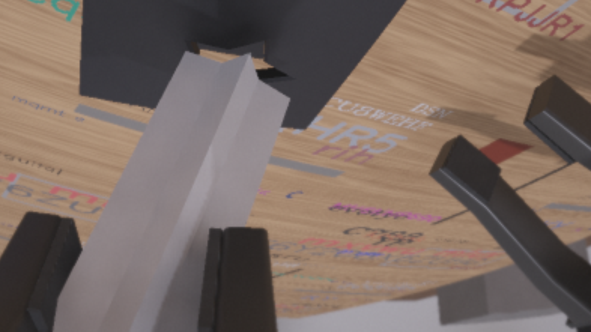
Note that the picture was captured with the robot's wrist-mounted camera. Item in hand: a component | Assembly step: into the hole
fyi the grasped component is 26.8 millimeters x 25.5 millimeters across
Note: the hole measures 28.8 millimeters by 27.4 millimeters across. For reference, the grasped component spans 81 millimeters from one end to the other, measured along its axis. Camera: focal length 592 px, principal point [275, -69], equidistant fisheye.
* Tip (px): [233, 84]
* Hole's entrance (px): [231, 69]
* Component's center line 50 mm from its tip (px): [151, 271]
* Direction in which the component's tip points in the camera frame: [0.28, -0.58, 0.76]
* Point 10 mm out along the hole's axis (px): [230, 105]
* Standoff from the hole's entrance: 5.5 mm
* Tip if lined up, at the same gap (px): [230, 89]
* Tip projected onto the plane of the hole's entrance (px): [234, 64]

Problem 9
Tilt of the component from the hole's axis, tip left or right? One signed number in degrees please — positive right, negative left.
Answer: 17

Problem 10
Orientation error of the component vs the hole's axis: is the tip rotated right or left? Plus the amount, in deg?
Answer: Right, 17 degrees

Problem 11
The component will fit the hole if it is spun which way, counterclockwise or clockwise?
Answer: clockwise

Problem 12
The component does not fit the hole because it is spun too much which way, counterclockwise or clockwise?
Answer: counterclockwise

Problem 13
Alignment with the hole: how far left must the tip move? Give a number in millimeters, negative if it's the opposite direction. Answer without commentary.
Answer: 0.5

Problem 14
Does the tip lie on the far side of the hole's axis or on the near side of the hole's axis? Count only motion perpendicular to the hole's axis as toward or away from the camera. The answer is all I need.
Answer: Near side

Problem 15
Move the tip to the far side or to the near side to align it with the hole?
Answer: Far side

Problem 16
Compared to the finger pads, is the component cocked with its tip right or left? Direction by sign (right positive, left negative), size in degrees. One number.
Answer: 16

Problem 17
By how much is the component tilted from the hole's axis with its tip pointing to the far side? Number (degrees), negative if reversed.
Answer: 7

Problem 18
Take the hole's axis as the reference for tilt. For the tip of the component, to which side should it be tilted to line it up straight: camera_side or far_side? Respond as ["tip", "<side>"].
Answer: ["tip", "camera_side"]
